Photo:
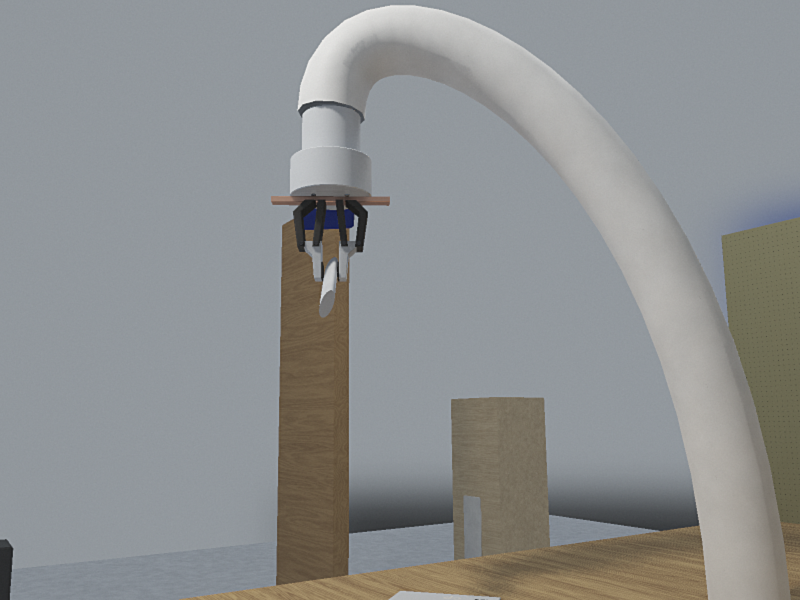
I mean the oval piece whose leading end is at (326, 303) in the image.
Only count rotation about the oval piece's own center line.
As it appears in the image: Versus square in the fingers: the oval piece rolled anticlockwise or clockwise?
Clockwise
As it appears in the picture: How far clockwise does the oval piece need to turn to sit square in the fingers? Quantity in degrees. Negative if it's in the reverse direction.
-20
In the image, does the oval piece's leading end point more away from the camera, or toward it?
Toward
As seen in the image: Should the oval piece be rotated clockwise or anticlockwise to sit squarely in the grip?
Anticlockwise
